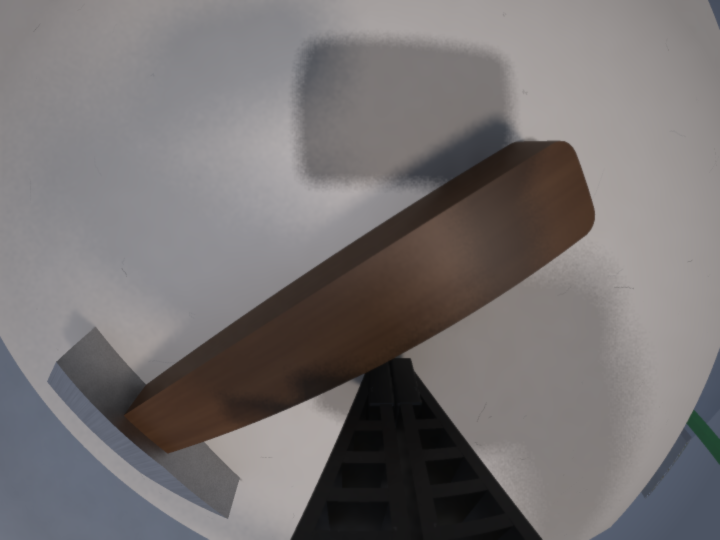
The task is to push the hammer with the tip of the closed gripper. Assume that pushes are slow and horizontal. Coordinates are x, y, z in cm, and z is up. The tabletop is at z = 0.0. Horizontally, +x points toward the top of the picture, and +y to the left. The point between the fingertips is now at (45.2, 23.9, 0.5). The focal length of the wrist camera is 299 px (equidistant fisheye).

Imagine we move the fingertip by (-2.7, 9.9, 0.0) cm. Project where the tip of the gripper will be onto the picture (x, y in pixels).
(155, 406)

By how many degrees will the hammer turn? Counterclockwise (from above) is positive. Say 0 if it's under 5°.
30

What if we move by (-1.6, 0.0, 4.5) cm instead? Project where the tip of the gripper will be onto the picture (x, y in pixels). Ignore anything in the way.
(395, 526)

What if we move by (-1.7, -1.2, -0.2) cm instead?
(414, 406)

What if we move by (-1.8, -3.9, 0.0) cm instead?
(485, 404)
